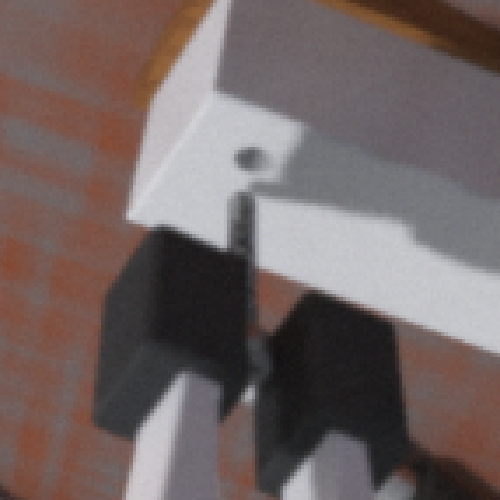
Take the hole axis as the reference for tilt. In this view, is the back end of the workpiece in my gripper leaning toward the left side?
No
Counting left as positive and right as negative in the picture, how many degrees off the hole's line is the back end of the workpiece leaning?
-5.9°
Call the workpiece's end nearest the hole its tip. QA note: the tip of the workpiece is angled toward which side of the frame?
Left
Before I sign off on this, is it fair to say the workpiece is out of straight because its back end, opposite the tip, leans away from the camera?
No
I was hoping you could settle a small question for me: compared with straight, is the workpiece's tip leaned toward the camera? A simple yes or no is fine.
No
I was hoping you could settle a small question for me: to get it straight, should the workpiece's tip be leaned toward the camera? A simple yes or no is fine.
Yes
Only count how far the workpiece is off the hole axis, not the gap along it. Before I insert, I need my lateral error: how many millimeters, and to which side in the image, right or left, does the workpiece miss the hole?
0.6 mm, left
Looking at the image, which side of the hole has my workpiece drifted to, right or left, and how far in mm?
Left, 0.6 mm
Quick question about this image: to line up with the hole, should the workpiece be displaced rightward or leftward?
It should be displaced rightward.
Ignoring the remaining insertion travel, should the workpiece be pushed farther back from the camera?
No.
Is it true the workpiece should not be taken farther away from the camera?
Yes
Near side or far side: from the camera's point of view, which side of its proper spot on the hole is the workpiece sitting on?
Far side
